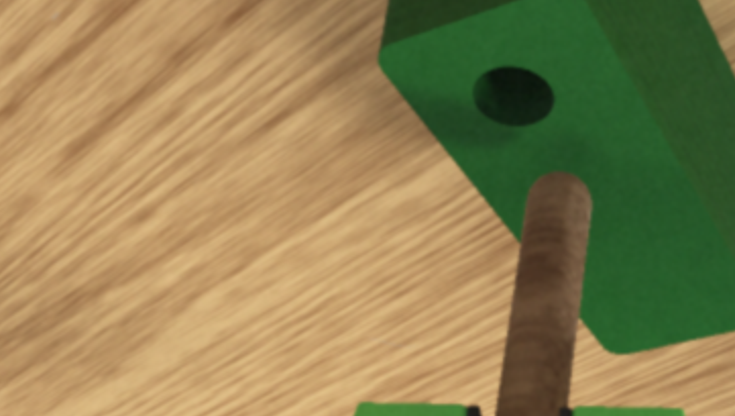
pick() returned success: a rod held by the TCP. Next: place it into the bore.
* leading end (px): (562, 180)
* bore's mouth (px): (513, 97)
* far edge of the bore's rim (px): (511, 126)
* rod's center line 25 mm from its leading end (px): (534, 389)
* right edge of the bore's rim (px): (554, 101)
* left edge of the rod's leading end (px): (547, 178)
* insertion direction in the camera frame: [0.04, -0.86, 0.50]
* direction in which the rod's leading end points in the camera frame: [0.08, -0.86, 0.50]
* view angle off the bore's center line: 45°
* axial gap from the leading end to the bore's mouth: 5 mm
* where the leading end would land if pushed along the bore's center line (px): (565, 141)
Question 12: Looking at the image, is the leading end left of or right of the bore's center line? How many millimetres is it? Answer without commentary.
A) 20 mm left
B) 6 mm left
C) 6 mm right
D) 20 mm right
C
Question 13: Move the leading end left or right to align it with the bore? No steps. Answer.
left
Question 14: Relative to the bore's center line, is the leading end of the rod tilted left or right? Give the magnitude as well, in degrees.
right, 2°
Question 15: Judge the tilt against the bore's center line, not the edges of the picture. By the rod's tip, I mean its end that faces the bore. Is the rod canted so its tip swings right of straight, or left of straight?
Right
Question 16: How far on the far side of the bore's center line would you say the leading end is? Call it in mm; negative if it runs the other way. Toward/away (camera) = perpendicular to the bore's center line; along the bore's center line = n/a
+6
